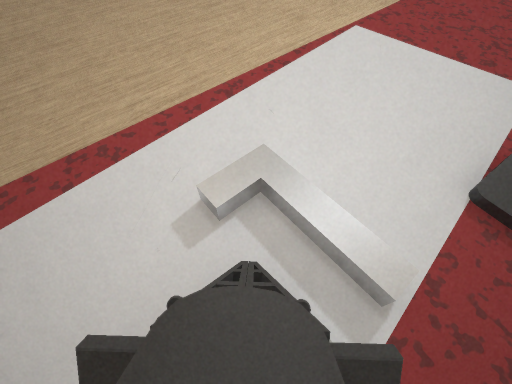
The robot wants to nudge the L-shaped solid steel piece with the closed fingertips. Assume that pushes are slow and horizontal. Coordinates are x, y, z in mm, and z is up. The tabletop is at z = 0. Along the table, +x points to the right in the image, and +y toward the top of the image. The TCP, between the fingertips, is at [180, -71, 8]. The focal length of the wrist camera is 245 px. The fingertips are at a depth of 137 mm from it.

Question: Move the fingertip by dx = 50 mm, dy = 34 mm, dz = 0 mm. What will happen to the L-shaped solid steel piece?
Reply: It slides, and turns counterclockwise by about 20° (seen from above).
